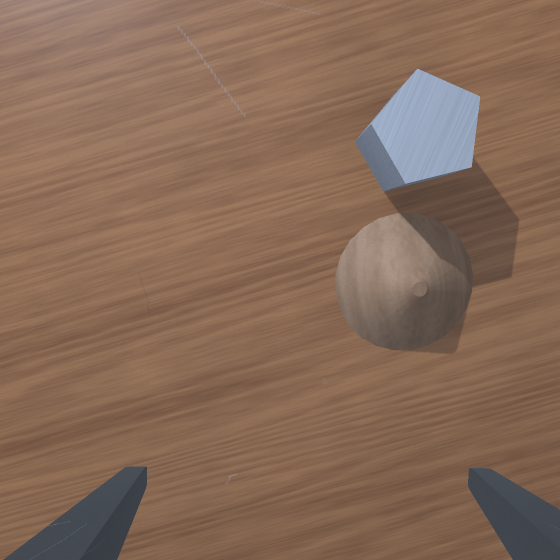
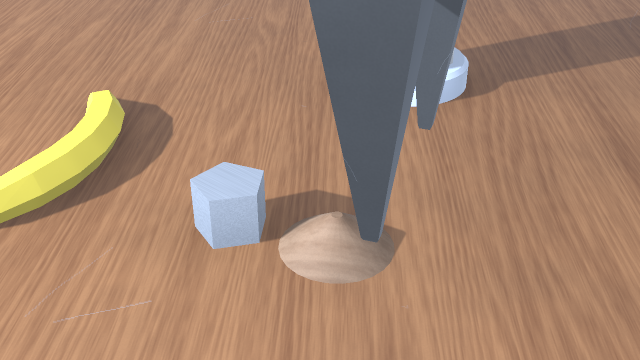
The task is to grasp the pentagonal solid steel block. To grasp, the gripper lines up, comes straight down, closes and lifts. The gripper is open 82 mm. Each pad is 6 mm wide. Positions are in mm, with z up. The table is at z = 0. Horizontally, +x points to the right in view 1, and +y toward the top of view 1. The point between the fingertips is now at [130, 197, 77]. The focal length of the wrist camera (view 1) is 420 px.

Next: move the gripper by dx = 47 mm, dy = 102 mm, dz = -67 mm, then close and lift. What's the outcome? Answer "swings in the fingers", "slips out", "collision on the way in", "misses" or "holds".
holds

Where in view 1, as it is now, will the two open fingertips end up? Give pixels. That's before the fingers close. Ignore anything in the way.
[312, 125] and [523, 129]
